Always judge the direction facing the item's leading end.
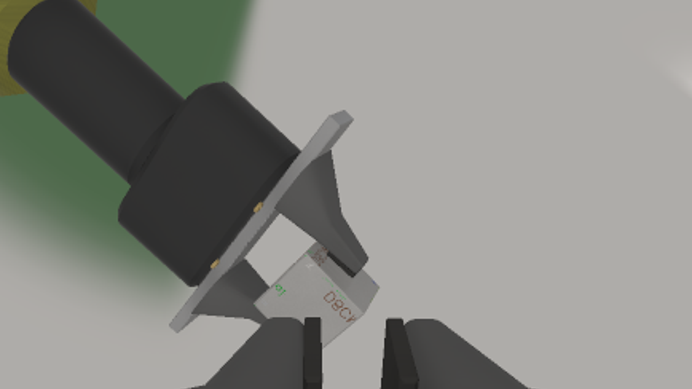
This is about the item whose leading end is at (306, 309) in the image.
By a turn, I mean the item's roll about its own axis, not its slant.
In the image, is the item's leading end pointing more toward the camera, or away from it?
Toward
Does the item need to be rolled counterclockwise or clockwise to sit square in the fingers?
Counterclockwise
